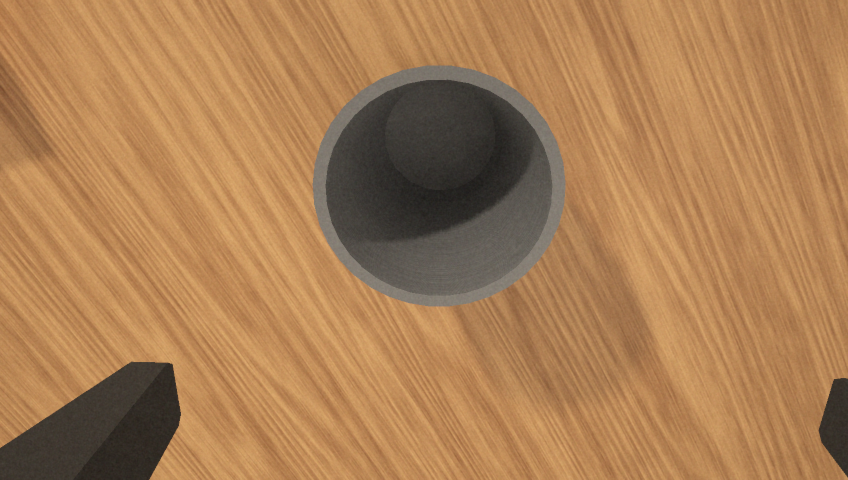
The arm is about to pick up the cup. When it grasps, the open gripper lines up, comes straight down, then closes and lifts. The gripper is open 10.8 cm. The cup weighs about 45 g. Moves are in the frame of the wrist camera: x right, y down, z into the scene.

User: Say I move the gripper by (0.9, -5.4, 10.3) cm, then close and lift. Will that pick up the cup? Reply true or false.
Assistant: true

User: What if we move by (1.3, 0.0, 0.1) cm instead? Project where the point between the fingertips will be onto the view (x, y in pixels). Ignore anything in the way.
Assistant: (572, 395)

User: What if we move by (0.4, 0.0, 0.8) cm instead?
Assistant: (515, 386)

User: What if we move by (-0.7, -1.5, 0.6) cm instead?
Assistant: (451, 304)
